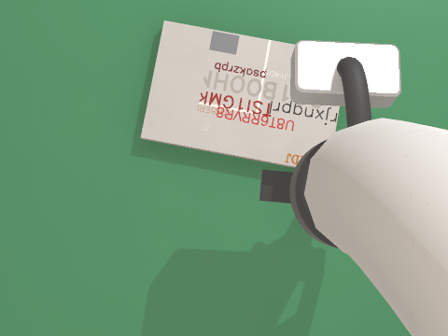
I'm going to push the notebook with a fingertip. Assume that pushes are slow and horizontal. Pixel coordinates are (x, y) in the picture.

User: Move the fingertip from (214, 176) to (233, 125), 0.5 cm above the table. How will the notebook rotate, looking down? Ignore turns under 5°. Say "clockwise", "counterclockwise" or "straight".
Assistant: straight

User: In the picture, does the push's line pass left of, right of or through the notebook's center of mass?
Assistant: Through it

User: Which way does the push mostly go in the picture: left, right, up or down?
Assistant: up
